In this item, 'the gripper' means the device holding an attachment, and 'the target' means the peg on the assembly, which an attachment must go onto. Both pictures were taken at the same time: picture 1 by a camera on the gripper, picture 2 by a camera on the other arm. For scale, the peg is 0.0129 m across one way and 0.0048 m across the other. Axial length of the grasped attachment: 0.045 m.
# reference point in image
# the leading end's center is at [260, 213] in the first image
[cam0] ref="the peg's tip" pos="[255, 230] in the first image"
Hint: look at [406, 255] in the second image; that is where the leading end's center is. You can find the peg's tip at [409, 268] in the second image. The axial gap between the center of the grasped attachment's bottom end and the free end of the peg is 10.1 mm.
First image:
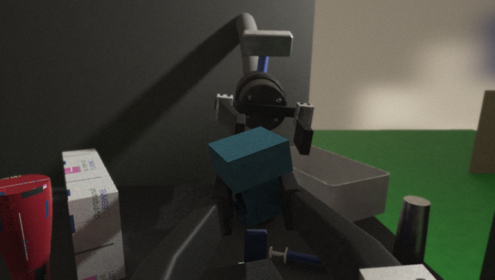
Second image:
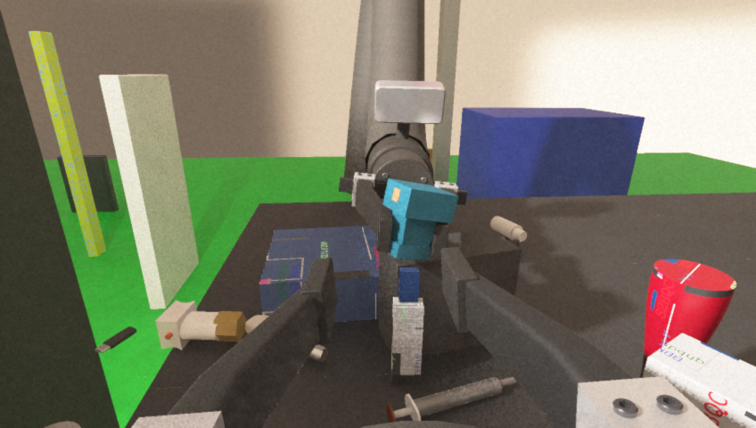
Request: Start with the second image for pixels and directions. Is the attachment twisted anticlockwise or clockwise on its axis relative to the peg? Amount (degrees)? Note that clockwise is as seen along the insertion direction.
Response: 23° anticlockwise
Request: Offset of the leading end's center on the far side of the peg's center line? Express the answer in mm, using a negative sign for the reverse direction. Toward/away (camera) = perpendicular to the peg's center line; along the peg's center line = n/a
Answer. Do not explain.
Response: -1.4
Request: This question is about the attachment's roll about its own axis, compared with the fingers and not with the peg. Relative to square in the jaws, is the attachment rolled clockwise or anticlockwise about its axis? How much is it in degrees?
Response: 23° anticlockwise
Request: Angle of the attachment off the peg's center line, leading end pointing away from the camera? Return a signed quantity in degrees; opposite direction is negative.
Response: -9
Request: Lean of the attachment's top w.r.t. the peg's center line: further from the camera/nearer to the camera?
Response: Further
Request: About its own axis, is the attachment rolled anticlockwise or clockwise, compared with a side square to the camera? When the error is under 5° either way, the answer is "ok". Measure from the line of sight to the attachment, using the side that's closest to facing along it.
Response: Anticlockwise
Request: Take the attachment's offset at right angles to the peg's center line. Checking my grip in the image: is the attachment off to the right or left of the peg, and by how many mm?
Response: Left, 2.3 mm
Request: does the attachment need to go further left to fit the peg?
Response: no
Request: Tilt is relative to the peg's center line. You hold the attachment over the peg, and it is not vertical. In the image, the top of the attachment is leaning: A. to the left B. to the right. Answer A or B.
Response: B
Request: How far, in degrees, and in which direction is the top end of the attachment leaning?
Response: 11° to the right
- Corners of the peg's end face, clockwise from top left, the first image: [246, 229], [264, 229], [265, 231], [246, 231]
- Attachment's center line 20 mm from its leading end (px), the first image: [254, 183]
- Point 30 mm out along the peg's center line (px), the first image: [257, 181]
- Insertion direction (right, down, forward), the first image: [-0.02, 0.97, 0.23]
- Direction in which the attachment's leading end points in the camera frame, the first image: [0.18, 0.92, 0.36]
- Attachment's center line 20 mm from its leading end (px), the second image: [413, 225]
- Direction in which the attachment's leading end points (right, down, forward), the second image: [-0.21, 0.96, 0.20]
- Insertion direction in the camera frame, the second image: [-0.01, 0.94, 0.34]
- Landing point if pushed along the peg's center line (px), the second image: [405, 269]
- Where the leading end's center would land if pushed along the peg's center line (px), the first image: [260, 229]
